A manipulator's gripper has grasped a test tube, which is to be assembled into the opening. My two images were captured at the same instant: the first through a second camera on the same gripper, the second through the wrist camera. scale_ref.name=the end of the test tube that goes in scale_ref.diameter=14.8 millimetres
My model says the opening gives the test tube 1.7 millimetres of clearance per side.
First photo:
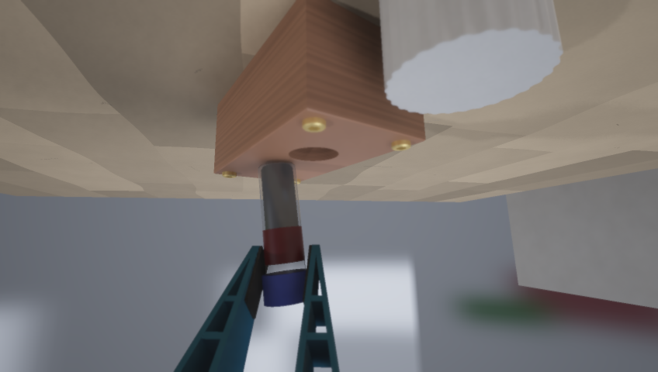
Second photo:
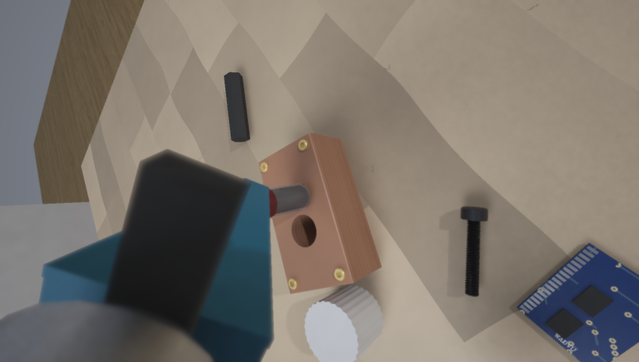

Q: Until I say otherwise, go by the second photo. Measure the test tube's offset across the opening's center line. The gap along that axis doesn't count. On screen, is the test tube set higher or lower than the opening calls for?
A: higher
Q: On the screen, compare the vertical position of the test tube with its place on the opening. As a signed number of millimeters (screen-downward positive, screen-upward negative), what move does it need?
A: +19.1 mm
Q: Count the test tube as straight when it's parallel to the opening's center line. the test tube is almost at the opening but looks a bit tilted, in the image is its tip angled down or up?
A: its tip is angled up.
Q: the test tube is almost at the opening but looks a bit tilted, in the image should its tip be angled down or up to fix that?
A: its tip should be angled down.
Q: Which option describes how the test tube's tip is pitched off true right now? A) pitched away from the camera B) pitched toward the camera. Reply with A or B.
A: B
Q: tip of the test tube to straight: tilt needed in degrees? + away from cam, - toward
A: +3°
